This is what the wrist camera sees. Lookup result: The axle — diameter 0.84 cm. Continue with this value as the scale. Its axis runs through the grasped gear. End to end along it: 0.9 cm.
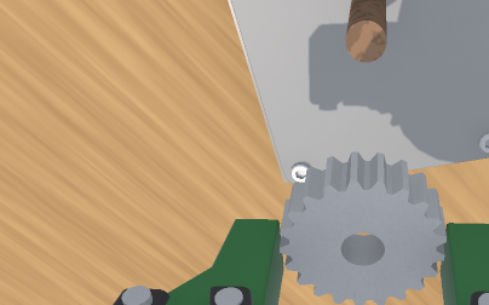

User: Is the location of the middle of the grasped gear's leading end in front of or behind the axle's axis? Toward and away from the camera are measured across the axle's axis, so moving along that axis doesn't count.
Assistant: behind
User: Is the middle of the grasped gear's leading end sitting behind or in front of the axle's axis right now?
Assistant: behind
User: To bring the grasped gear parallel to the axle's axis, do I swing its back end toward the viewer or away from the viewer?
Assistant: toward
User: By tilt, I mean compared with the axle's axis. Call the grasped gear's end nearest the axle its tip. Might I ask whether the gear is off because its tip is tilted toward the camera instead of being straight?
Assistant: Yes
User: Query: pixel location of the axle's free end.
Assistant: (366, 41)
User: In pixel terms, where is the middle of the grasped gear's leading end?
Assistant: (363, 219)
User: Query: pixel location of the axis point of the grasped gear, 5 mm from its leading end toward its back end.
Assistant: (363, 234)
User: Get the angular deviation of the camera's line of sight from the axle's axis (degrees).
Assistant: 17°
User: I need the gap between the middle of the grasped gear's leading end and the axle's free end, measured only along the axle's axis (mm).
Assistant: 19.4 mm
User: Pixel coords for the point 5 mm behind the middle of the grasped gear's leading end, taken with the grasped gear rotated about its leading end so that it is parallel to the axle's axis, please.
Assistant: (362, 232)
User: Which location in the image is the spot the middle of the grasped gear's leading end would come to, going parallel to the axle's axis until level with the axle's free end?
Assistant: (365, 173)
